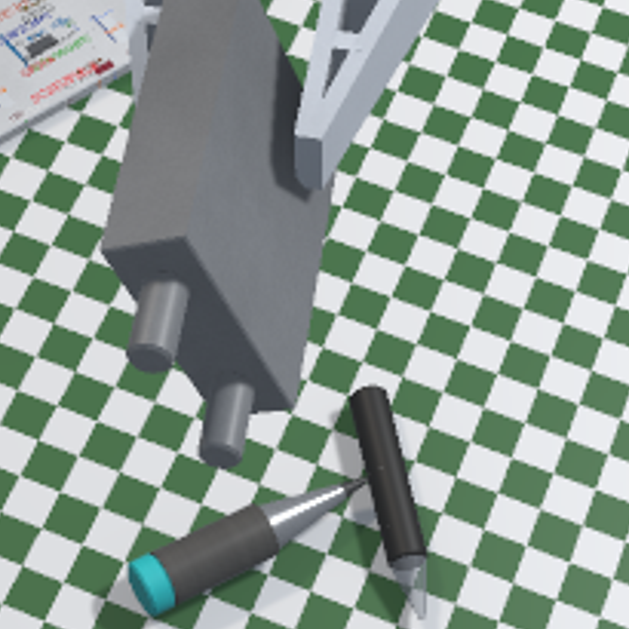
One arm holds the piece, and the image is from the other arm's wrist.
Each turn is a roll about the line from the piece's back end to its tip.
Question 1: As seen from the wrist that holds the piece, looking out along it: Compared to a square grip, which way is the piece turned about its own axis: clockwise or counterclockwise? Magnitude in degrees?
Clockwise, 23°
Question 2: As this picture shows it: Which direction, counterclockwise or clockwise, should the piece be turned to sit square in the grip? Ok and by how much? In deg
Clockwise, 23°
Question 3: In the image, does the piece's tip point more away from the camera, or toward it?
Toward
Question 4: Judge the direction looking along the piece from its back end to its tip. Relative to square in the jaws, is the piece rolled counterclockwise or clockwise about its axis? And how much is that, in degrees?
Clockwise, 23°
